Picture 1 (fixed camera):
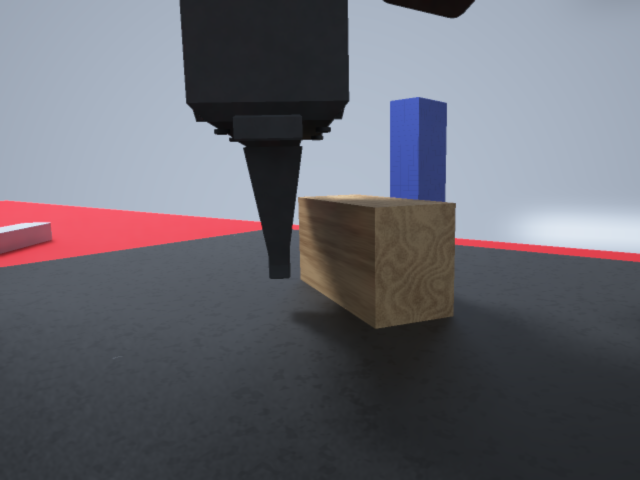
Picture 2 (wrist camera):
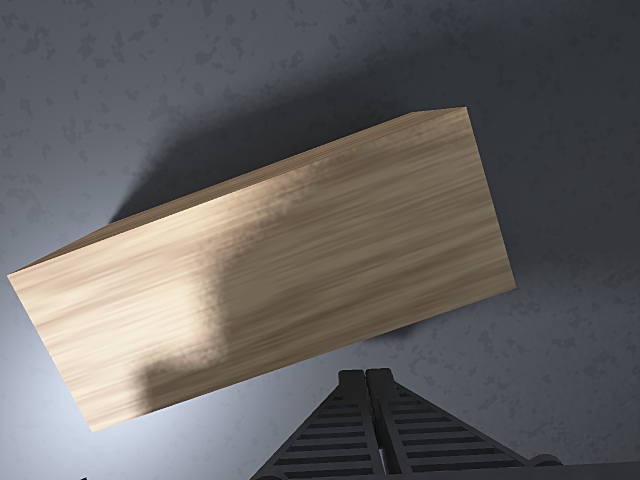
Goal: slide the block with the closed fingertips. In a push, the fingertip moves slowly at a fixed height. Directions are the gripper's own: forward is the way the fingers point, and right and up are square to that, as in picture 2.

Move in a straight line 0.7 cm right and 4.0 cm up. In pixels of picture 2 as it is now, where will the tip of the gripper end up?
(394, 209)

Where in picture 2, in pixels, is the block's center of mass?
(274, 250)

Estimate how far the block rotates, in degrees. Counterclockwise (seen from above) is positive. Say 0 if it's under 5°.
30

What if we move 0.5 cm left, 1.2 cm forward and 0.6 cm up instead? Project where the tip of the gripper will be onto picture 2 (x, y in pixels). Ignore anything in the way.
(338, 338)

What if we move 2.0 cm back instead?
(376, 437)
